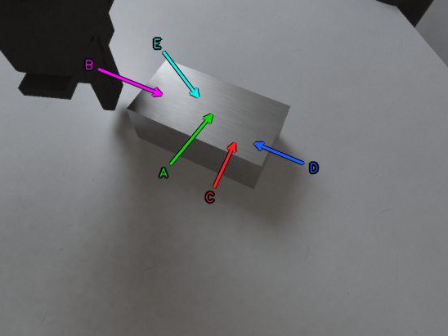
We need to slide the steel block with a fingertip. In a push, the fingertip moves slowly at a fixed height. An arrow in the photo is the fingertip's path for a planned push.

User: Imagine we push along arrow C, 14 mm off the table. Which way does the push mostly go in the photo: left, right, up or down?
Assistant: up

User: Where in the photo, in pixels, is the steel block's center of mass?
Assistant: (209, 122)

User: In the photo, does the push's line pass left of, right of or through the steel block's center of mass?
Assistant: Right of it

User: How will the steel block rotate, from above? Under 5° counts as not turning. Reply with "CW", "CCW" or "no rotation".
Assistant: CCW
